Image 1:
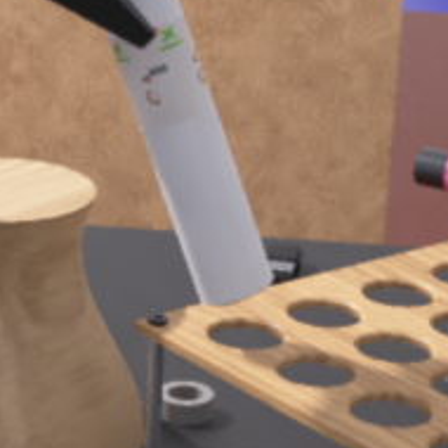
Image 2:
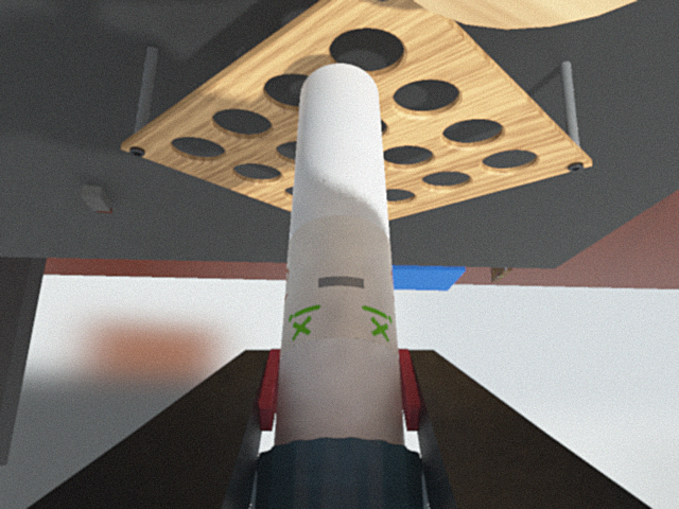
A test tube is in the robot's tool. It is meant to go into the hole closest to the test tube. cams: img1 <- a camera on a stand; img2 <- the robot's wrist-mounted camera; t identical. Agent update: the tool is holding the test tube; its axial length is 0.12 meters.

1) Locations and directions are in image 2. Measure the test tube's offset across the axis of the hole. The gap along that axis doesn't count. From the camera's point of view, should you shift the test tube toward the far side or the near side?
The far side

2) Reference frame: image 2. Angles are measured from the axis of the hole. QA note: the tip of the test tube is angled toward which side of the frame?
Left

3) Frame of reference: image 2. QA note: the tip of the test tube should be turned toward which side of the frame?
Right

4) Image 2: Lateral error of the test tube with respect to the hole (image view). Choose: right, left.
Left

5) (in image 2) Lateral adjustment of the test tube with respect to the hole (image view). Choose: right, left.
Right

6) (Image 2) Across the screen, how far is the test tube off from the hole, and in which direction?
8.1 mm to the left

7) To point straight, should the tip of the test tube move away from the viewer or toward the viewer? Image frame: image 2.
toward
